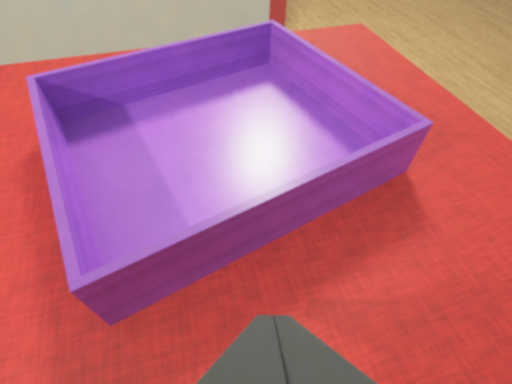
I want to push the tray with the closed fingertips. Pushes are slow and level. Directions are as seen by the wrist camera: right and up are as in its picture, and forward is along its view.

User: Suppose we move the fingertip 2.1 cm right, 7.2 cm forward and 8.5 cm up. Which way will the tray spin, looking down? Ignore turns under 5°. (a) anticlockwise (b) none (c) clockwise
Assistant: a

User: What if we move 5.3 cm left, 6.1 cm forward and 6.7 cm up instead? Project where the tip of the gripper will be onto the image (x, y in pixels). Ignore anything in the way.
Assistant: [175, 157]

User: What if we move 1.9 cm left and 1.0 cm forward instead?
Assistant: [223, 310]
